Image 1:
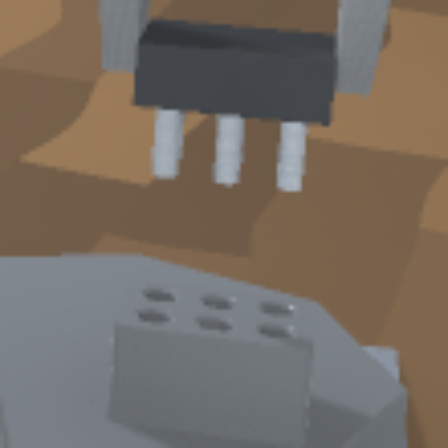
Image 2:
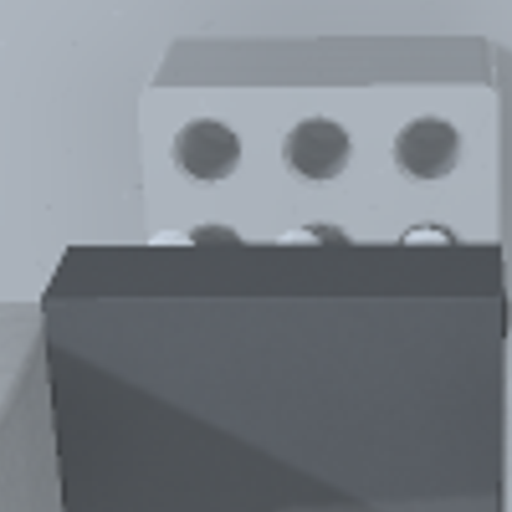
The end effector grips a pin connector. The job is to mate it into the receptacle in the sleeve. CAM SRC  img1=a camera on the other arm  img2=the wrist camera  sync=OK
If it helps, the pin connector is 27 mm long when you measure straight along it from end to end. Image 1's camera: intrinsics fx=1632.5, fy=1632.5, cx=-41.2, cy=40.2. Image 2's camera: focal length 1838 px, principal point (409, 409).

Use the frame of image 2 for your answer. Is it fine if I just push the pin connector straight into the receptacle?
Yes. It's lined up and straight, so push it straight in.
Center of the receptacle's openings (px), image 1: (216, 311)
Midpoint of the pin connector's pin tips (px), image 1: (227, 172)
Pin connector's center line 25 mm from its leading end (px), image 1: (238, 49)
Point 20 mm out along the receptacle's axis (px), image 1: (225, 217)
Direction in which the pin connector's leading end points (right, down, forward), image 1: [-0.05, 0.98, 0.21]
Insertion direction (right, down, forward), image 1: [-0.05, 0.97, 0.22]
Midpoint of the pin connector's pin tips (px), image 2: (301, 311)
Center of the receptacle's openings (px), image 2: (321, 205)
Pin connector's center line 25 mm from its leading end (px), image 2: (281, 427)
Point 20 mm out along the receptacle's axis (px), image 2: (310, 272)
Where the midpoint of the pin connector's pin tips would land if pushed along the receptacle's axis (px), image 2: (318, 207)
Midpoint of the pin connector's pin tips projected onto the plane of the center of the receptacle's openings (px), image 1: (215, 312)

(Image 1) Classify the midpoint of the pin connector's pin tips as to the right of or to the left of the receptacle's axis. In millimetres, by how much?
0 mm
